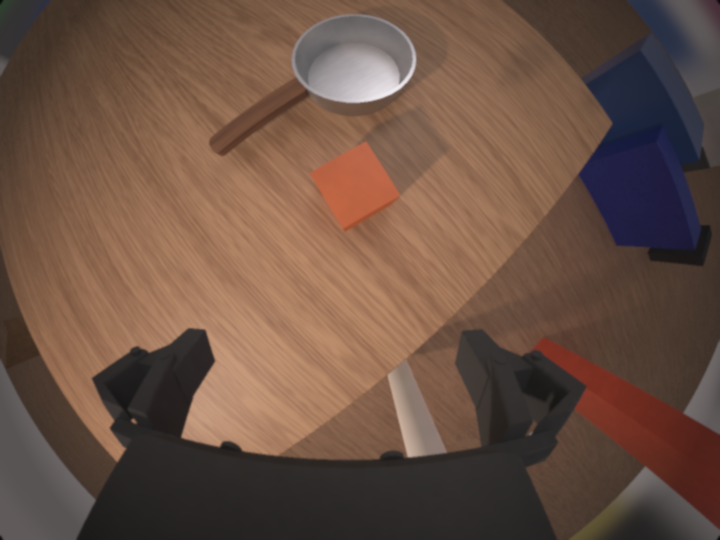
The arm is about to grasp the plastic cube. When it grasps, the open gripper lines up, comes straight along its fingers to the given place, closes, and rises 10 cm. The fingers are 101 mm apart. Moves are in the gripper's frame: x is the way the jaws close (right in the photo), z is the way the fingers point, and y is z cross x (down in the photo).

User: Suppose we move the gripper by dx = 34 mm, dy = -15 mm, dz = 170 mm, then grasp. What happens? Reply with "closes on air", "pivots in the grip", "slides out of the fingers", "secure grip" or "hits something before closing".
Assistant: slides out of the fingers
